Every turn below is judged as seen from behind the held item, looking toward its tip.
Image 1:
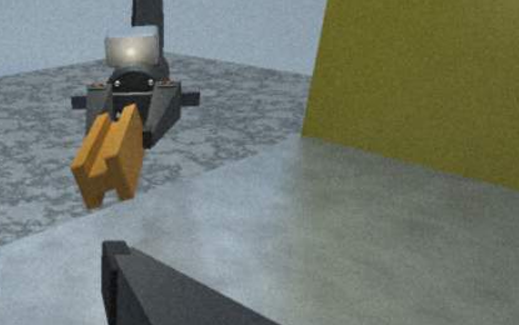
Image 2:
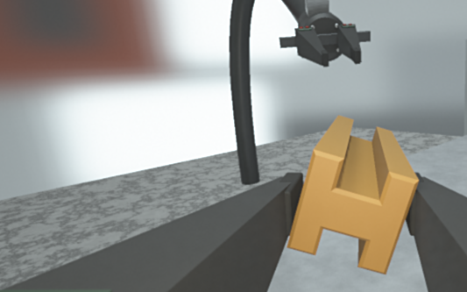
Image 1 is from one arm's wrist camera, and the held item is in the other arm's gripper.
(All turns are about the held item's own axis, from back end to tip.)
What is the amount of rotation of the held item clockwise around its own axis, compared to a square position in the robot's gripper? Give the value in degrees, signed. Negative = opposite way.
17
